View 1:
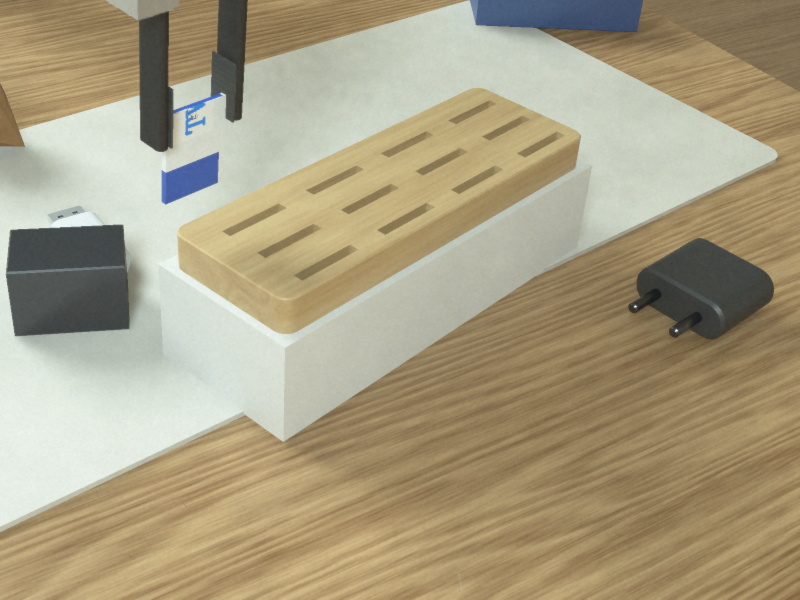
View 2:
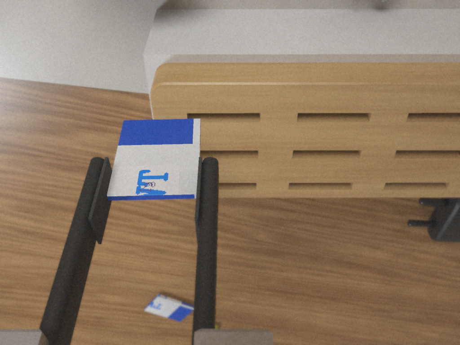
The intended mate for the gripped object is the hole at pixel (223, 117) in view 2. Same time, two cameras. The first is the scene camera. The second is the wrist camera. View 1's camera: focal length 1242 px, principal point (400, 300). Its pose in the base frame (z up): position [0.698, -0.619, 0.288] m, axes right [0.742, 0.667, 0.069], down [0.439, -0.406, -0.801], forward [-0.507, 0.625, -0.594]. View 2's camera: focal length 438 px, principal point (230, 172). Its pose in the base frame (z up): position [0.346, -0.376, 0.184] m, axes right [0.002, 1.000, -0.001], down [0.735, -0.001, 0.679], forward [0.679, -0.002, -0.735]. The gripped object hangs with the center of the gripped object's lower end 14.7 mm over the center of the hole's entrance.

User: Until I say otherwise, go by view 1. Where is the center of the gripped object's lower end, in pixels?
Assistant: (192, 191)
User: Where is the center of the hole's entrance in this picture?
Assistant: (254, 219)
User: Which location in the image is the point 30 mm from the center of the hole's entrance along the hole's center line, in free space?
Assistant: (254, 141)
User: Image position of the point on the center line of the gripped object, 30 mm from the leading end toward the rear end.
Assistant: (194, 109)
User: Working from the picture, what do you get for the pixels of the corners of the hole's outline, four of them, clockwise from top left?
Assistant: (222, 231), (278, 203), (286, 208), (230, 236)
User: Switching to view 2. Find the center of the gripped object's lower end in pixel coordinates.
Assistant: (162, 121)
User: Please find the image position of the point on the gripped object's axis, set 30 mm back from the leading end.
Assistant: (153, 191)
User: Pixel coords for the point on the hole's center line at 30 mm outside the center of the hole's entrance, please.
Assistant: (222, 175)
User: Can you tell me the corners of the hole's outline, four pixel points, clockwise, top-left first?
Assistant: (186, 113), (260, 113), (260, 122), (187, 122)
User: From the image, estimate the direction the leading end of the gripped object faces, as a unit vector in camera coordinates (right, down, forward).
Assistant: [-0.03, -0.71, 0.71]
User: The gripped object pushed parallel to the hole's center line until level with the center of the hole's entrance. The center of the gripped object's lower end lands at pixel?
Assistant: (167, 96)
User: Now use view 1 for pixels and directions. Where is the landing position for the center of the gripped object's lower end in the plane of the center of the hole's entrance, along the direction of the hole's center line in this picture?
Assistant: (193, 229)
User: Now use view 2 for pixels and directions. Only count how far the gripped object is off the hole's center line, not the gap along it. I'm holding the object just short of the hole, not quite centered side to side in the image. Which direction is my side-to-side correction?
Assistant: Rightward.
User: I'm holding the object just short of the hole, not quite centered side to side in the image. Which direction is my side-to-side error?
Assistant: Leftward.
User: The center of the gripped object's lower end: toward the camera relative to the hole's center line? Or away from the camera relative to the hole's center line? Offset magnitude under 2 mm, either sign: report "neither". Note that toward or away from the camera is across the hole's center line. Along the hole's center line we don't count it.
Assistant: Toward
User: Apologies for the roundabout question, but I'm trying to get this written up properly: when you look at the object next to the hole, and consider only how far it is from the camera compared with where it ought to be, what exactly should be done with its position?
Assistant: Move it farther from the camera
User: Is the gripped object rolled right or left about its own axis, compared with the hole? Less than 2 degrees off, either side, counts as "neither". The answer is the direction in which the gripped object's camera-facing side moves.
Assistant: neither
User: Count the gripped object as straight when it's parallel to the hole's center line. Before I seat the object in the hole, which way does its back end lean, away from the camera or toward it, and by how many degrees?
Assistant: Away from the camera, by 2 degrees.
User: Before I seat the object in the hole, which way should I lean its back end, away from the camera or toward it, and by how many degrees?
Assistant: Toward the camera, by 2 degrees.
